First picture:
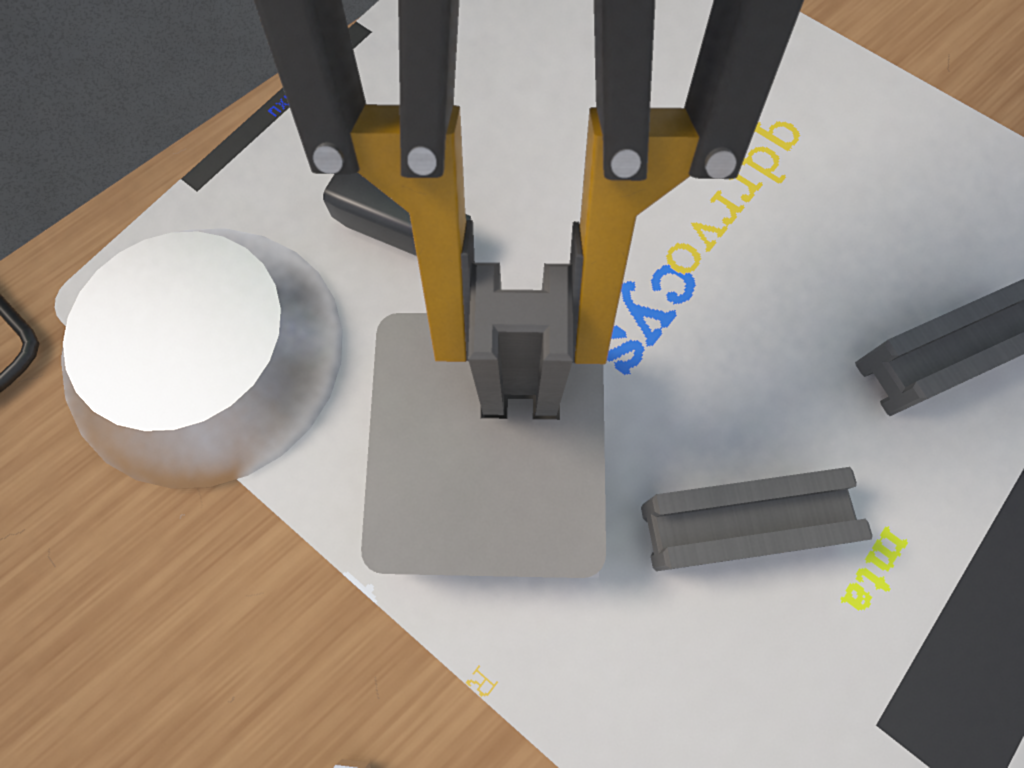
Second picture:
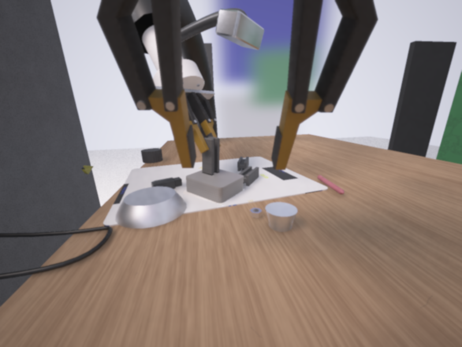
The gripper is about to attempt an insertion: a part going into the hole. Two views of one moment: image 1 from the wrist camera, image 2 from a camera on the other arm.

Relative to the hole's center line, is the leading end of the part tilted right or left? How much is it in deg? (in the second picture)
0.2° right
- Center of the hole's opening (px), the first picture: (520, 380)
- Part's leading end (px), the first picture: (520, 380)
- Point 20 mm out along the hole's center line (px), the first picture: (521, 360)
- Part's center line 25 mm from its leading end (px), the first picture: (520, 354)
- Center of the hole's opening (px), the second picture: (210, 172)
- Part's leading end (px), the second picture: (210, 172)
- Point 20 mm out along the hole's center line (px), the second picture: (210, 160)
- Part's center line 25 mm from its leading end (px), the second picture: (210, 157)
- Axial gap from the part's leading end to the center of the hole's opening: 0.2 mm
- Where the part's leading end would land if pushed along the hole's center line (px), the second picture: (210, 172)
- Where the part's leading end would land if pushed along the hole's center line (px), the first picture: (520, 380)
